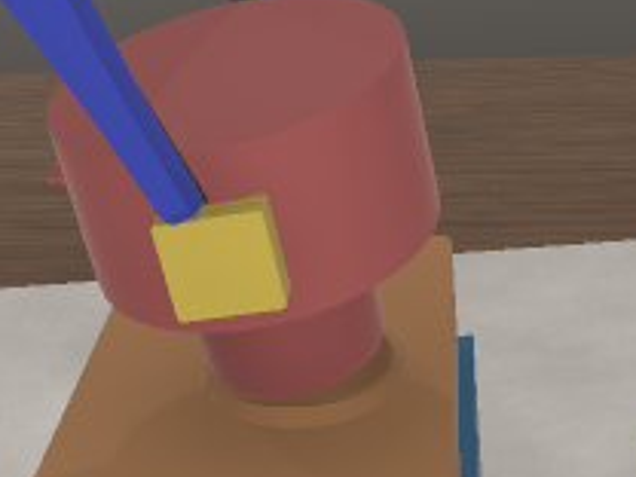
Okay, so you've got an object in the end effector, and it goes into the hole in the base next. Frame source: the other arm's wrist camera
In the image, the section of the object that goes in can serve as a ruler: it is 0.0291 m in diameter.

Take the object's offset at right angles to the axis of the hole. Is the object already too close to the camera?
Yes
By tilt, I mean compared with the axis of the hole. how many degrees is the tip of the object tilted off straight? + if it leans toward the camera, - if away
-7°
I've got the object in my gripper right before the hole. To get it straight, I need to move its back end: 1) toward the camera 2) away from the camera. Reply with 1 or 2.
2
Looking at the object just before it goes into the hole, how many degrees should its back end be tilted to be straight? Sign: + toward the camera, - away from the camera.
-7°
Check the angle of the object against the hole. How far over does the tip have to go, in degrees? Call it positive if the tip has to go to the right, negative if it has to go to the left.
-8°
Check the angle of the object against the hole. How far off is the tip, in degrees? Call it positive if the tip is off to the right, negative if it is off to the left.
+8°
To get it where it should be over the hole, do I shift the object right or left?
right
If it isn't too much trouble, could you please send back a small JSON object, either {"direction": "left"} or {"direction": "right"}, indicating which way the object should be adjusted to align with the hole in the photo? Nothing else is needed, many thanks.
{"direction": "right"}
